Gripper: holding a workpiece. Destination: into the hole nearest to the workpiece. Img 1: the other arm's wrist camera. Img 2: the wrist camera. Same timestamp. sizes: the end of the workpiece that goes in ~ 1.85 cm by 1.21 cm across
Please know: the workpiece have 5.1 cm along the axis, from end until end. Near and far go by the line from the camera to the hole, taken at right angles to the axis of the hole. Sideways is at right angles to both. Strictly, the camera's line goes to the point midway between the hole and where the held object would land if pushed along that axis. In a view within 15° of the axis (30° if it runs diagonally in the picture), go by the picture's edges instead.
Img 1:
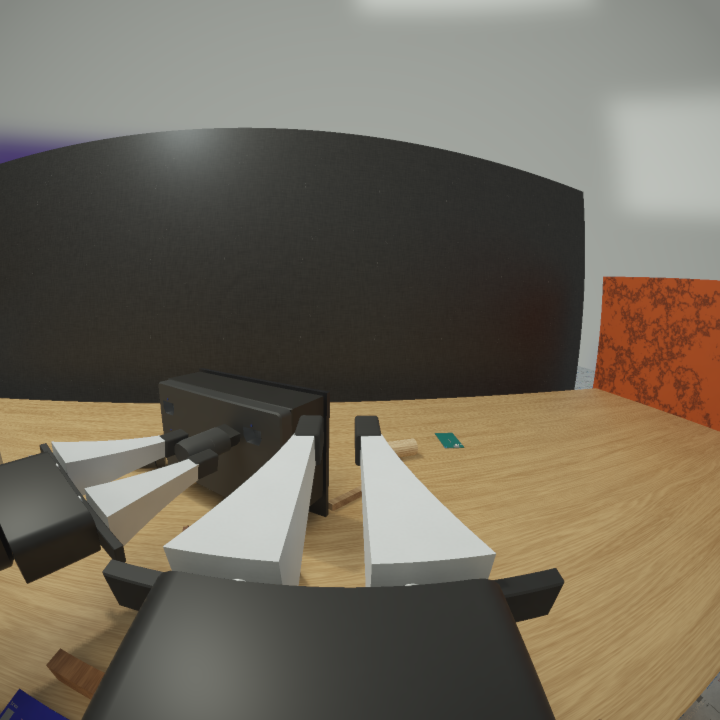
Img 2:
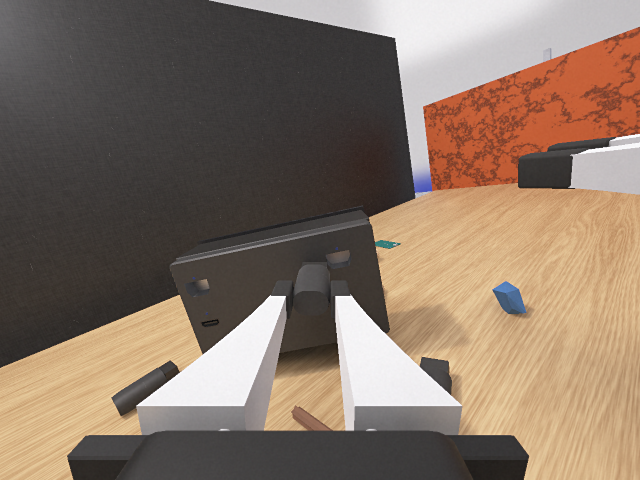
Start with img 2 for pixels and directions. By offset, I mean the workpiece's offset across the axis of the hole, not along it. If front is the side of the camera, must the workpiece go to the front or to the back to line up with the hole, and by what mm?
To the front, 6 mm.

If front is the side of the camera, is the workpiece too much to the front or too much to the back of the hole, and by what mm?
Too much to the back, 6 mm.

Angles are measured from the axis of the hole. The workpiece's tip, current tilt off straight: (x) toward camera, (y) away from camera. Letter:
x

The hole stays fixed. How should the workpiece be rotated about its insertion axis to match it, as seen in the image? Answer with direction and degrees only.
counterclockwise 12 degrees

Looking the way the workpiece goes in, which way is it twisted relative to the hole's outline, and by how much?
Clockwise, 12°

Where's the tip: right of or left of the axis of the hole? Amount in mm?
Left, 19 mm

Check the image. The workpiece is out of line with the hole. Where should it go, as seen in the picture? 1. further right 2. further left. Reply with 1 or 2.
1
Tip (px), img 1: (232, 434)
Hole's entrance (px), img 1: (252, 436)
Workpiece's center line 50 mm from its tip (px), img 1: (183, 455)
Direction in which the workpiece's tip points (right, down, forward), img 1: [0.48, -0.16, 0.86]
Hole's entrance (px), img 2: (339, 259)
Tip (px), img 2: (314, 269)
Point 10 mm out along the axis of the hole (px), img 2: (339, 264)
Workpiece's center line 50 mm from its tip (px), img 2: (310, 302)
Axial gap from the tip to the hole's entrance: 3 mm
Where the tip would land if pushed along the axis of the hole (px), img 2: (315, 267)
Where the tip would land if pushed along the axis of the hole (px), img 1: (234, 433)
